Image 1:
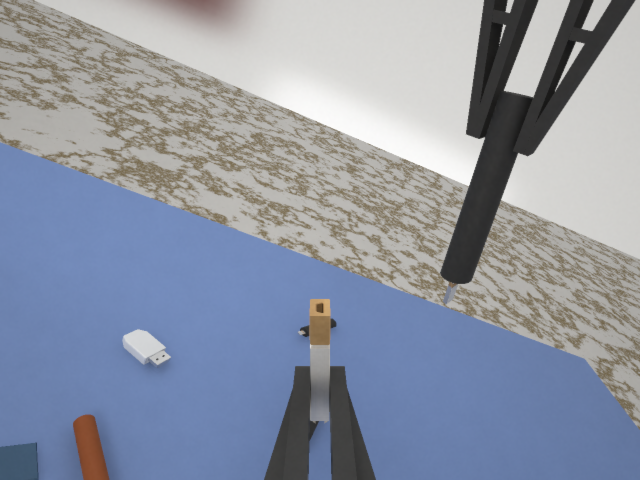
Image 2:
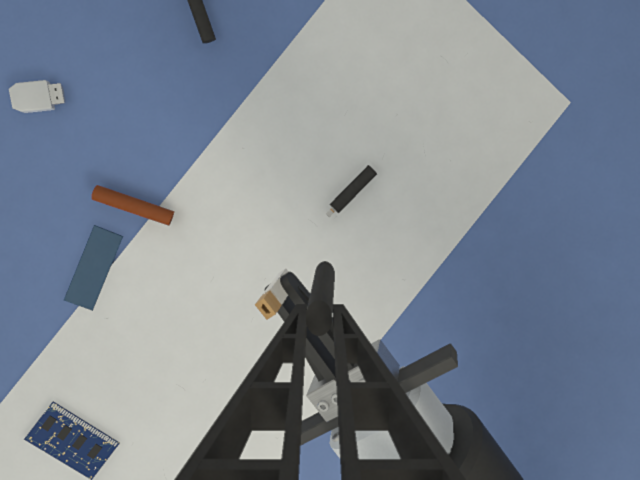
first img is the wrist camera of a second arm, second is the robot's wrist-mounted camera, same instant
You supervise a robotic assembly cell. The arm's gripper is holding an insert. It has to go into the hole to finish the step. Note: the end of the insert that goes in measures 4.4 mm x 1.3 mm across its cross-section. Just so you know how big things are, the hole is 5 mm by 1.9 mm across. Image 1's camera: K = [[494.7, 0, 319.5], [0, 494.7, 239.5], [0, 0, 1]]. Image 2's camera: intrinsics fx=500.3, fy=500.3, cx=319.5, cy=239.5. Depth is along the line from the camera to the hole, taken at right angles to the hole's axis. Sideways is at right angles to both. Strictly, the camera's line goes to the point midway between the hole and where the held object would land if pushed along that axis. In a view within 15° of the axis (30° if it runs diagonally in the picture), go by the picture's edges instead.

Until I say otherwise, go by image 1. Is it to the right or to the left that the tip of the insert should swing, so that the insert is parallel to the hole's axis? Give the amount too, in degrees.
right, 11°

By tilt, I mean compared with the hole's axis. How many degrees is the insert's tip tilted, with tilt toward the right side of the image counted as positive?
-11°

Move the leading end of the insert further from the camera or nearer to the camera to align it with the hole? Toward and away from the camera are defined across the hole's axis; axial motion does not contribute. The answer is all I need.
nearer

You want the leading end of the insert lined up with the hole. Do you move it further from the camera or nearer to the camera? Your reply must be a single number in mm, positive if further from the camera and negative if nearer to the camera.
-5.3

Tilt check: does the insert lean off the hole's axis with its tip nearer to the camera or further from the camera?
nearer

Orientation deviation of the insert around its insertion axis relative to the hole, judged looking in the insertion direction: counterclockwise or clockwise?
clockwise

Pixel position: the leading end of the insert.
(447, 300)

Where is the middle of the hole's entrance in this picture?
(320, 307)

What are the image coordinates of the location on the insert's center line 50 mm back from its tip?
(515, 106)

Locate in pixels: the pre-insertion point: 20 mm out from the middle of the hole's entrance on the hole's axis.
(320, 236)

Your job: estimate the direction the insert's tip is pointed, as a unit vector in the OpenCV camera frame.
[-0.20, 0.90, 0.39]

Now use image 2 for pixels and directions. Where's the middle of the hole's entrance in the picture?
(265, 309)

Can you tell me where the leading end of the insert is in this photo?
(325, 269)

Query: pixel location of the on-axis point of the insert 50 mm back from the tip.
(319, 315)

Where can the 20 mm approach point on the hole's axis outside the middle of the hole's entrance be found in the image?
(249, 332)

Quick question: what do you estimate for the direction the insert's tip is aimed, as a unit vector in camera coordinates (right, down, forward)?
[0.05, -0.20, 0.98]

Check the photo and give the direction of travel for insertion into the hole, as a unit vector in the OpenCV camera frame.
[0.20, -0.31, 0.93]

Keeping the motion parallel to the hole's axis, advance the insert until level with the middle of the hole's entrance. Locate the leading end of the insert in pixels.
(326, 268)

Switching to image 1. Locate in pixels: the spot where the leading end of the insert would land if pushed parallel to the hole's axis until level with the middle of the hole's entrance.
(446, 306)

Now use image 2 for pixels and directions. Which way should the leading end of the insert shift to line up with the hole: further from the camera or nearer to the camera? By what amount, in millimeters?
further, 30.5 mm
